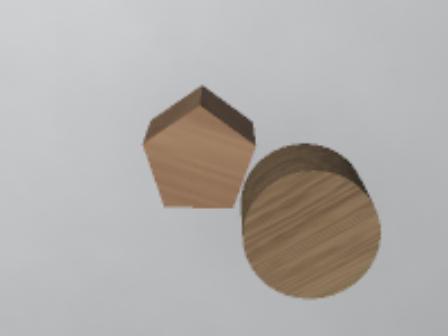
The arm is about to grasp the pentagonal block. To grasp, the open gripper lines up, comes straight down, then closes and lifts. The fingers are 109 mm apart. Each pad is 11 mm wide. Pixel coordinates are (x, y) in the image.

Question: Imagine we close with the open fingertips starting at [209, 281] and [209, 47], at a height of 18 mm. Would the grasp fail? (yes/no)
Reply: no
